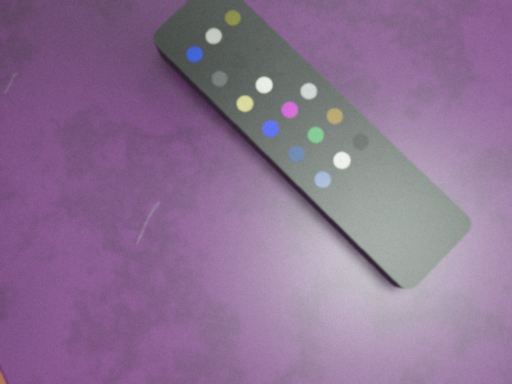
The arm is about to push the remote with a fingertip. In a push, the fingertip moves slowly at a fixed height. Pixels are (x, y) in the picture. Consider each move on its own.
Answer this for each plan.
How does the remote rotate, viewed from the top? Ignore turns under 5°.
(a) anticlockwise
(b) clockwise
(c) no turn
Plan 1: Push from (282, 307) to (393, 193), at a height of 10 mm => a
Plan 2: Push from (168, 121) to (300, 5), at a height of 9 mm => b
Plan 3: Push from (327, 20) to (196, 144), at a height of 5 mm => a
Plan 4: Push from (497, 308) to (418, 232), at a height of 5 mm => c
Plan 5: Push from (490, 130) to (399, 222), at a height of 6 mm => b
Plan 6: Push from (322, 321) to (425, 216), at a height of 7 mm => a
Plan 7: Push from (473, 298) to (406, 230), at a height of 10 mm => c
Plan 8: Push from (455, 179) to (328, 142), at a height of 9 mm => b
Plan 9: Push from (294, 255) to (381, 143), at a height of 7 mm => a
